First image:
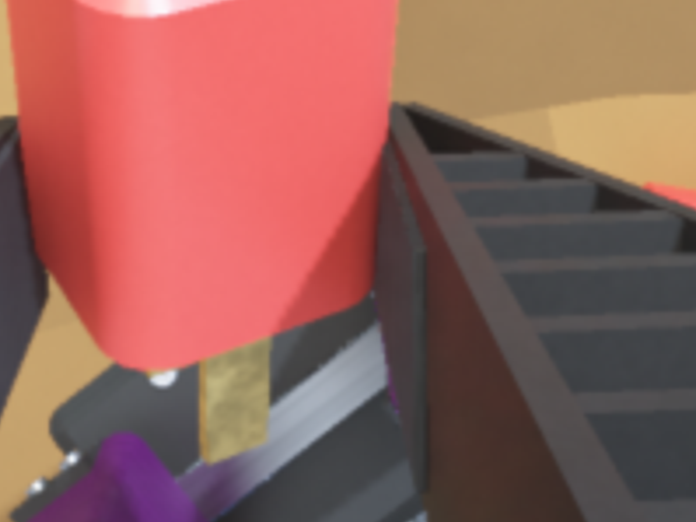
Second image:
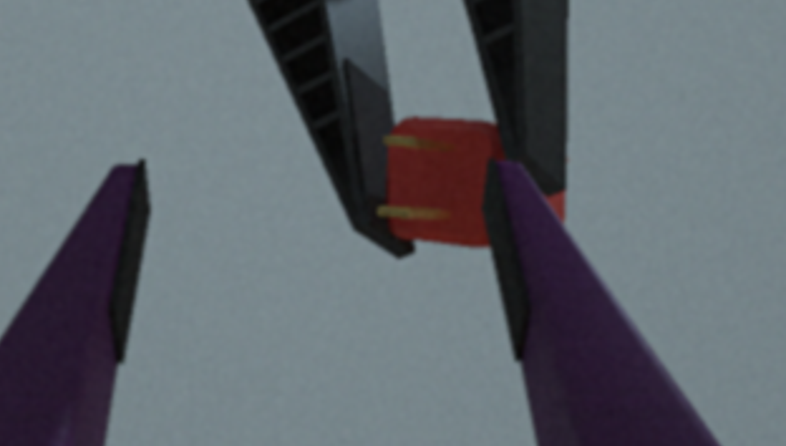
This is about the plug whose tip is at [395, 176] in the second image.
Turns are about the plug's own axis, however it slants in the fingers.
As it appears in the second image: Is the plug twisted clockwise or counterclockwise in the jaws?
clockwise

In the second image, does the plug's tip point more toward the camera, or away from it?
toward
